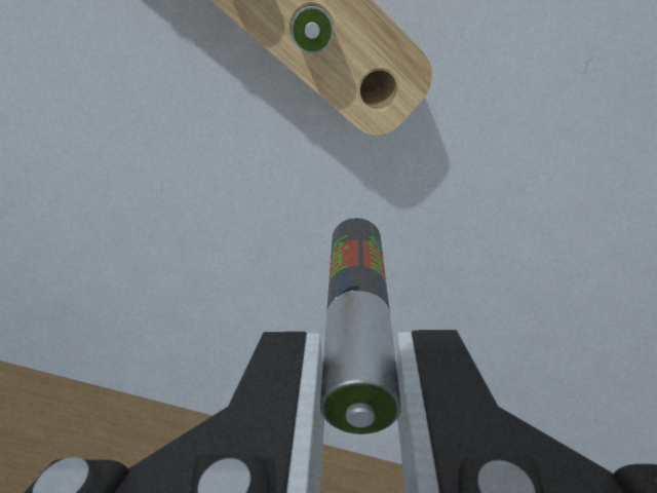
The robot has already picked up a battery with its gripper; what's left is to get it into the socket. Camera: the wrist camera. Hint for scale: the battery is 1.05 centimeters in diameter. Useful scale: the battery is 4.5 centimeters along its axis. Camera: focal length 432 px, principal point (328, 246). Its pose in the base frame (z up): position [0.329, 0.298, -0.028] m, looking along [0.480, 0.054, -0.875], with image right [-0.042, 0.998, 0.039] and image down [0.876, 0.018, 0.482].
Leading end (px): (356, 238)
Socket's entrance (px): (378, 90)
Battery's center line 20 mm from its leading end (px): (357, 295)
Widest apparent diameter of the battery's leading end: 47 px
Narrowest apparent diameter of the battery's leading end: 40 px
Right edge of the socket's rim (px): (397, 90)
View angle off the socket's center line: 12°
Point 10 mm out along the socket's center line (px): (384, 96)
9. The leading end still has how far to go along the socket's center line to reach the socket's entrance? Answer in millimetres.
Unclear when looking along the axis: probably 48 to 62 mm. A look from the side would settle it.
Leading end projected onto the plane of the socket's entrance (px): (341, 164)
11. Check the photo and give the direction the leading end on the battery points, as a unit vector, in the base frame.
[-0.04, 0.08, -1.00]
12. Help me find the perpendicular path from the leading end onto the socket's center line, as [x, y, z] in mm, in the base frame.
[-22.8, 9.8, 0.0]
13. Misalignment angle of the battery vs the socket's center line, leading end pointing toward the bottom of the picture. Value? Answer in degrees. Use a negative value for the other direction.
-2
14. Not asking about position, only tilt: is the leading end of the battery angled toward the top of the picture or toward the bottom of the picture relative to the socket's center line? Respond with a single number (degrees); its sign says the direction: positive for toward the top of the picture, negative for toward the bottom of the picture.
2
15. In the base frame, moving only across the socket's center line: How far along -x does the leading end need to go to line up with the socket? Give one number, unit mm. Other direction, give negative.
23
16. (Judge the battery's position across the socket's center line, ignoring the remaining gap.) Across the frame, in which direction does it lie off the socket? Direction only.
left
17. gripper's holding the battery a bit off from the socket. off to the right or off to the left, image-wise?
to the left
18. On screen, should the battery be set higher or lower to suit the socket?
higher
